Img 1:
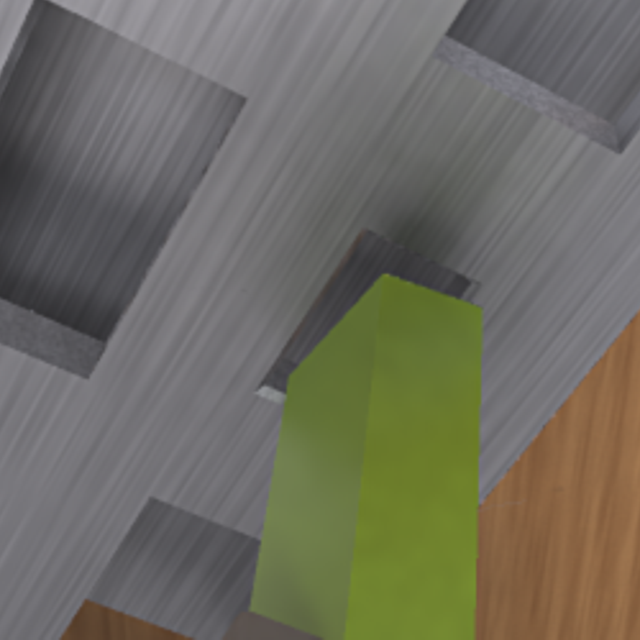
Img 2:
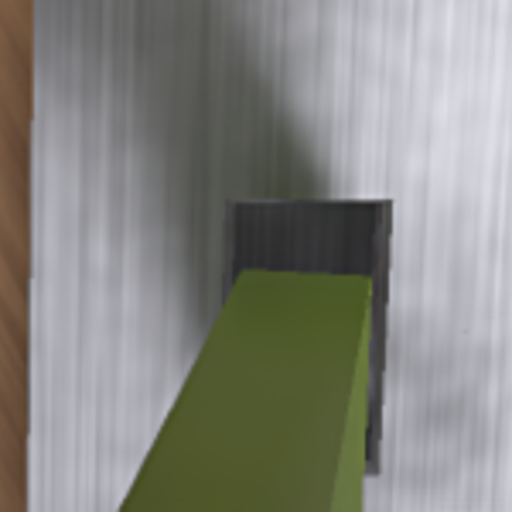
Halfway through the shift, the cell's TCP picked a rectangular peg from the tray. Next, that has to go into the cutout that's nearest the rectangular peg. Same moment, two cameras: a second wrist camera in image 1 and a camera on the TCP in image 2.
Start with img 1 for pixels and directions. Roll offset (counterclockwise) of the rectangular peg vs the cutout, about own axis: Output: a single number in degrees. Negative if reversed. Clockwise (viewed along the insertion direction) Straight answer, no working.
0.0

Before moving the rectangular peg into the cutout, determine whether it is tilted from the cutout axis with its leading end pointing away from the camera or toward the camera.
Toward

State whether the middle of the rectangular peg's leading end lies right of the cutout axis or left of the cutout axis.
Right

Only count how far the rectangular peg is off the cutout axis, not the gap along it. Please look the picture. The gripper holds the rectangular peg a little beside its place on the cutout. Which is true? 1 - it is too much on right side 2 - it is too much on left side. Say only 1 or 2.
1

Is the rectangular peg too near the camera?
Yes

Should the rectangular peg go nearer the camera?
No

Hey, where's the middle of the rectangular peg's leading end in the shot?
(382, 339)

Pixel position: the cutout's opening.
(365, 340)

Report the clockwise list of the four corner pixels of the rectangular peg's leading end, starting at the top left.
(386, 273), (476, 304), (378, 396), (295, 371)

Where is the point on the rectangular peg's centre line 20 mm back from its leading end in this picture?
(365, 500)

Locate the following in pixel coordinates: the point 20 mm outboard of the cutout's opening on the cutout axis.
(347, 461)

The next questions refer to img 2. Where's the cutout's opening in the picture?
(303, 339)

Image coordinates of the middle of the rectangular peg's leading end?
(301, 412)

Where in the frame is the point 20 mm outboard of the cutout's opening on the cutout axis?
(311, 473)

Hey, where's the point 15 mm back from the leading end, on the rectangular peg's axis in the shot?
(285, 472)

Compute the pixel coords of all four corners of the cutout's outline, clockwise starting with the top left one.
(234, 208), (383, 207), (370, 466), (226, 469)

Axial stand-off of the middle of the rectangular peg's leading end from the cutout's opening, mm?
5 mm

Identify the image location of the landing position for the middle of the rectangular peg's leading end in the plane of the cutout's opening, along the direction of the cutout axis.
(299, 383)

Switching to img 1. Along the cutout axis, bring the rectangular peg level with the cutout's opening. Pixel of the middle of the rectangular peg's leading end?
(385, 315)

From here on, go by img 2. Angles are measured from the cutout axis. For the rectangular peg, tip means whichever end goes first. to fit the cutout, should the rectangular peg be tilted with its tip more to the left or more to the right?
left
